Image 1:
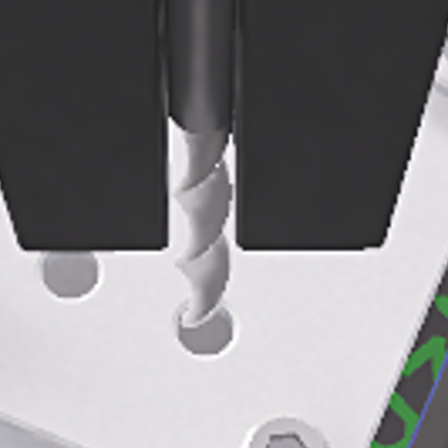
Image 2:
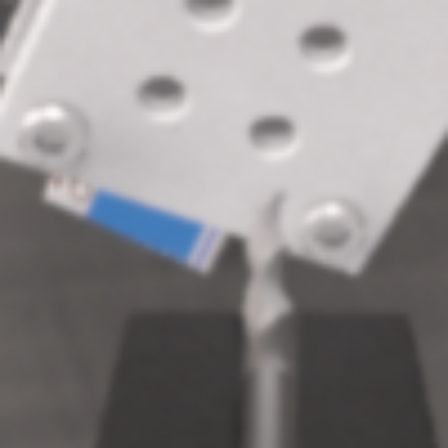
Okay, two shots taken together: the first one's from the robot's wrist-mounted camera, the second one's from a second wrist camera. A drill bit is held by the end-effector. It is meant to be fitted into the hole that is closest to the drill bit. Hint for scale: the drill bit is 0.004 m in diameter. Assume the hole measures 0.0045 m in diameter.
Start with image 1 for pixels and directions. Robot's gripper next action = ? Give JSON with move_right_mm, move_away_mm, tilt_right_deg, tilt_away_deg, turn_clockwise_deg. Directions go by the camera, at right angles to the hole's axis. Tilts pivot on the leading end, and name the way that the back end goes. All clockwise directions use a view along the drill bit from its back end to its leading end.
{"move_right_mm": 0.3, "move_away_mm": 1.1, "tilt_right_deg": 2, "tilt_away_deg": -9, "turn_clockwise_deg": 0}

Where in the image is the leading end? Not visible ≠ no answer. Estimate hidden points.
(202, 309)

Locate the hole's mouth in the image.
(205, 326)

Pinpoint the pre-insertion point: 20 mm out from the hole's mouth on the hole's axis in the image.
(210, 246)

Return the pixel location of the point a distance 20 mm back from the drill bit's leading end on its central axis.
(201, 175)

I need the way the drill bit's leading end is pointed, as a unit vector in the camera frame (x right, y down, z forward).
[-0.03, 0.38, 0.92]

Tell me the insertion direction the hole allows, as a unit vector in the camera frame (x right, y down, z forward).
[-0.05, 0.23, 0.97]

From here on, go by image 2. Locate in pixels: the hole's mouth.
(273, 137)

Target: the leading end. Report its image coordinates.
(270, 201)

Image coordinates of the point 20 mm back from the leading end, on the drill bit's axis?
(268, 325)

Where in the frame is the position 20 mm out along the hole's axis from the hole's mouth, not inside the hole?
(275, 279)

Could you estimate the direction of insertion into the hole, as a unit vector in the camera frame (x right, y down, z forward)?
[-0.05, -0.55, 0.83]

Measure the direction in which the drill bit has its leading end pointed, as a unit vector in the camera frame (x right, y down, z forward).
[-0.04, -0.40, 0.91]

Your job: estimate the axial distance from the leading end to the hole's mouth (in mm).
8.3

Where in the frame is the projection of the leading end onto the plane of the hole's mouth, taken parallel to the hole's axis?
(269, 146)

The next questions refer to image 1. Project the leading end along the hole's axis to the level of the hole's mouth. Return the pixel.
(201, 340)

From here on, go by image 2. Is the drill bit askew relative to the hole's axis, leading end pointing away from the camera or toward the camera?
Away

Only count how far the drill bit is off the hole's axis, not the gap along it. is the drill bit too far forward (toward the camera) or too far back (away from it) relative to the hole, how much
too far back, 1.0 mm

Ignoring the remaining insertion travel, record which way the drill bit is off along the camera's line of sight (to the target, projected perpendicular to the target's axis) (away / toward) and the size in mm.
Away, 1.0 mm
